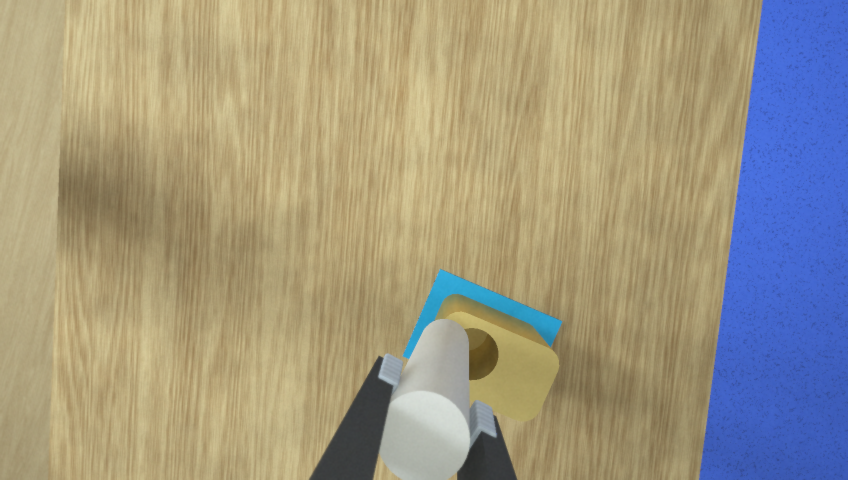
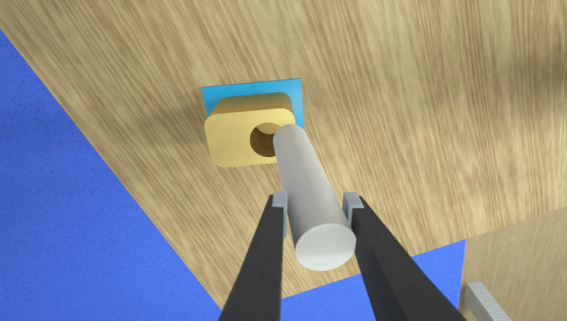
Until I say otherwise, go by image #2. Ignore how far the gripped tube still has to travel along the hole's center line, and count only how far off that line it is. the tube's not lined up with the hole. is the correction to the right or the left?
to the left
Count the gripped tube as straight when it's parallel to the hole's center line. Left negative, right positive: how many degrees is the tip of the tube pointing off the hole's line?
-5.0°
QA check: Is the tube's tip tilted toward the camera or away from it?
The tip is tilted 1.6° toward the camera.
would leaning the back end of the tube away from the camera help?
no
